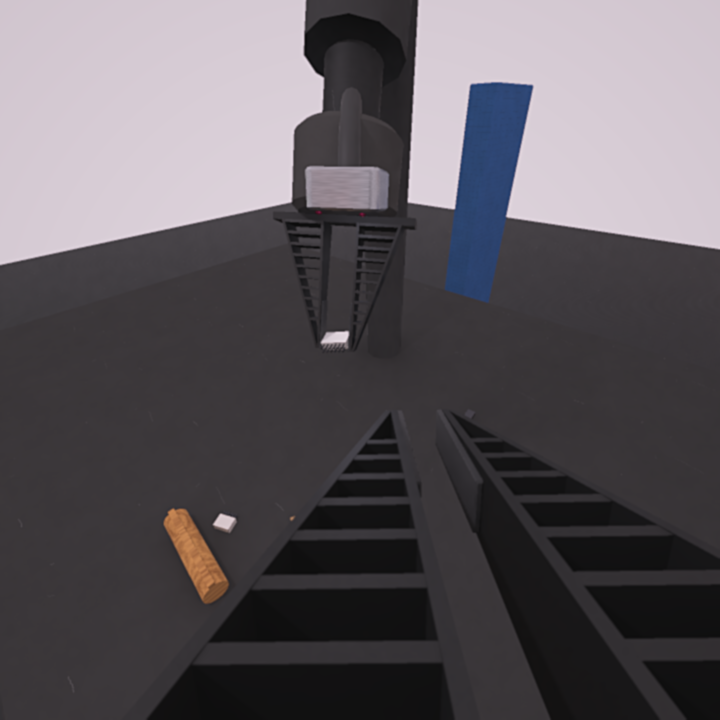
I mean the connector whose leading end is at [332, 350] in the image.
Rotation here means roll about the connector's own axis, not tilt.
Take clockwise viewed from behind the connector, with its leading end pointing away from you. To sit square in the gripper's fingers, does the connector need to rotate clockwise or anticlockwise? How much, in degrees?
Anticlockwise, 10°
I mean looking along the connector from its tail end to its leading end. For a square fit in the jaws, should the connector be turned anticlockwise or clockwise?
Anticlockwise
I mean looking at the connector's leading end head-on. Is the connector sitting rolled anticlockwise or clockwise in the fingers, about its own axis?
Anticlockwise
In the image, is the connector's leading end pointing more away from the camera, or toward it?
Toward
